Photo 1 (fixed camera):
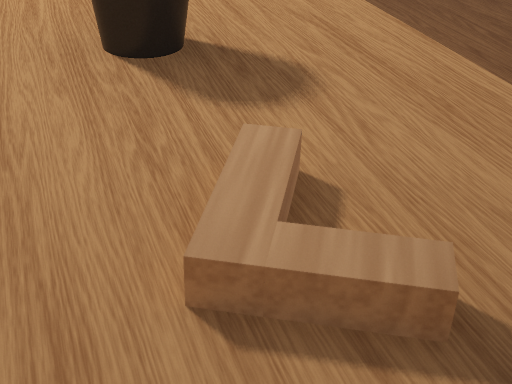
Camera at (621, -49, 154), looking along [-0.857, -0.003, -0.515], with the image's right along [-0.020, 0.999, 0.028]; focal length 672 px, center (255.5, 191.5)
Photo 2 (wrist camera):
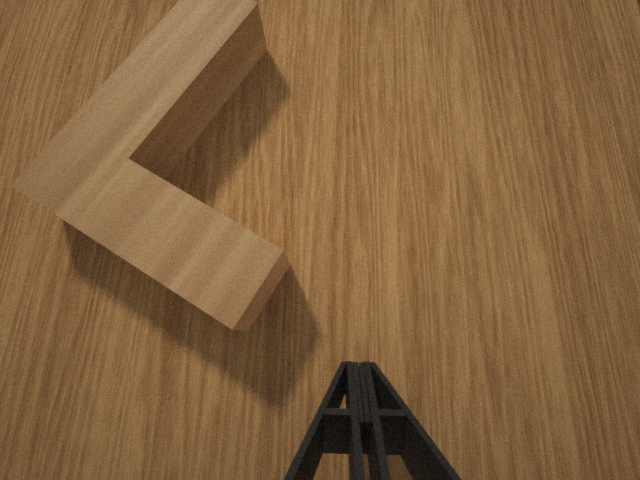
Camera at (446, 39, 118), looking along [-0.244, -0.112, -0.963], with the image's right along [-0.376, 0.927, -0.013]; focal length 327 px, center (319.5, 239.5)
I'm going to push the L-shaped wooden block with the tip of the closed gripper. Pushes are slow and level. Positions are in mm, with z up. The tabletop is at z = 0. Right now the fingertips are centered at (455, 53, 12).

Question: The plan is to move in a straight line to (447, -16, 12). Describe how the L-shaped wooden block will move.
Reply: It slides, and turns clockwise by about 15° (seen from above).
